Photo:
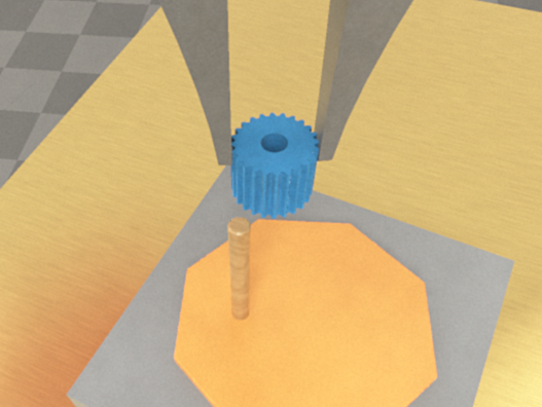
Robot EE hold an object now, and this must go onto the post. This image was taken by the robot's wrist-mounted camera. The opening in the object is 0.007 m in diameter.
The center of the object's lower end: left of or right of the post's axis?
Right
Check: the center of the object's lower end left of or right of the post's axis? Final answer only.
Right
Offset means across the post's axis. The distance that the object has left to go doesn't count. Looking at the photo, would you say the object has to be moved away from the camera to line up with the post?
No
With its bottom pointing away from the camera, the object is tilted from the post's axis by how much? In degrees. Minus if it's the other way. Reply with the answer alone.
0
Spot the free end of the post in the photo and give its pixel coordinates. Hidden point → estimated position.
(239, 225)
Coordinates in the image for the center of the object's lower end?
(271, 187)
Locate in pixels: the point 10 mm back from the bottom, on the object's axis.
(273, 161)
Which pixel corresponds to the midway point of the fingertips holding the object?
(273, 151)
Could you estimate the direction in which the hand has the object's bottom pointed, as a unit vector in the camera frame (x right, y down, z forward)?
[0.05, 0.55, 0.83]
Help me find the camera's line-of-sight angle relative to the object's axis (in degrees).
42
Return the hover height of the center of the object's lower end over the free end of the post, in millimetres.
9.5
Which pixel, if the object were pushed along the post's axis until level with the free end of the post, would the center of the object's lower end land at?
(270, 208)
